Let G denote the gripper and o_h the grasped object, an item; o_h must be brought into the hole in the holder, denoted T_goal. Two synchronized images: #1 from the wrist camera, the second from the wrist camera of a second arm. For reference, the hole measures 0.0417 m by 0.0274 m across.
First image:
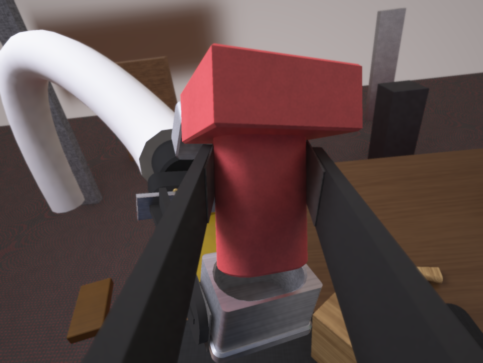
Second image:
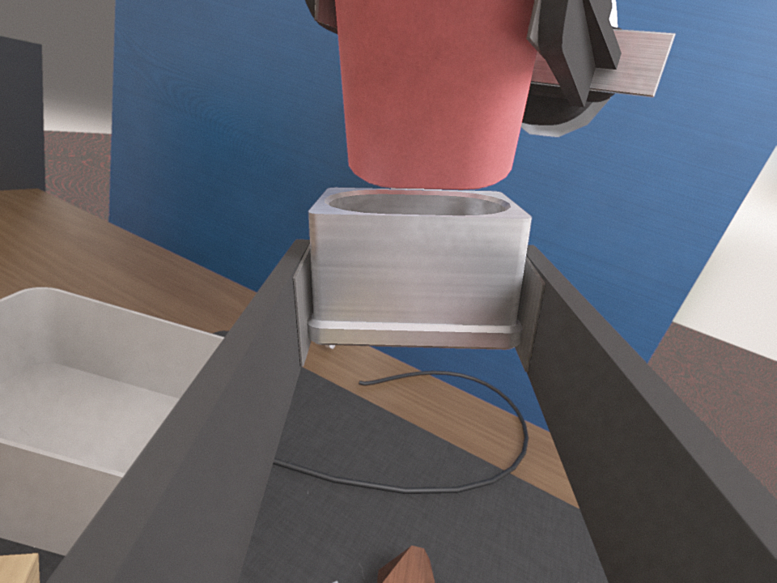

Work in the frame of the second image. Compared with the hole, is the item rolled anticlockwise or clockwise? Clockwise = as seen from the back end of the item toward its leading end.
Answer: clockwise

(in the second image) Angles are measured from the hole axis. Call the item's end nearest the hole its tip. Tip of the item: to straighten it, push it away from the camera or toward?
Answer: Toward

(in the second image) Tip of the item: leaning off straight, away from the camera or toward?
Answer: Away

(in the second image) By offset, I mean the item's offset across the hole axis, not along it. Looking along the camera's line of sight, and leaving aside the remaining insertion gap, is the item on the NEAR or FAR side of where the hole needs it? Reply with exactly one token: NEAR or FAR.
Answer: FAR

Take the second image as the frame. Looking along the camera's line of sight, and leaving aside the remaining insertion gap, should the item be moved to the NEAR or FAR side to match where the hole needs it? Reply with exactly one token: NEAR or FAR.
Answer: NEAR

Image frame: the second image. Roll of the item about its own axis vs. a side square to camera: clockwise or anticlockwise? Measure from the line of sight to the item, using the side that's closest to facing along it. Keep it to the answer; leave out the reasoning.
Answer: anticlockwise

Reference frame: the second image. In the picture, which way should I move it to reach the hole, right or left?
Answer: left

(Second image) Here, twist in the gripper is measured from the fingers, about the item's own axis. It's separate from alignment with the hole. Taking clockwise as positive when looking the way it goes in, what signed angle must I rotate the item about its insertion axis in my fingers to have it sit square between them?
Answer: 23°

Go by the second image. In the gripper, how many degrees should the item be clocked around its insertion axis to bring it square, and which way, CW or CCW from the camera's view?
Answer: 23° CW
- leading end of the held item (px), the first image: (262, 264)
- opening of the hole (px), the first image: (260, 270)
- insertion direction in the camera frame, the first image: [-0.12, 0.89, 0.44]
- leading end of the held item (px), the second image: (428, 162)
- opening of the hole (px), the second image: (416, 200)
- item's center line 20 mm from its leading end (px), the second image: (434, 76)
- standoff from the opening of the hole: 8 mm
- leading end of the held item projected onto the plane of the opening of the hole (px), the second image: (427, 197)
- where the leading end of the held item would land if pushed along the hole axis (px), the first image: (259, 279)
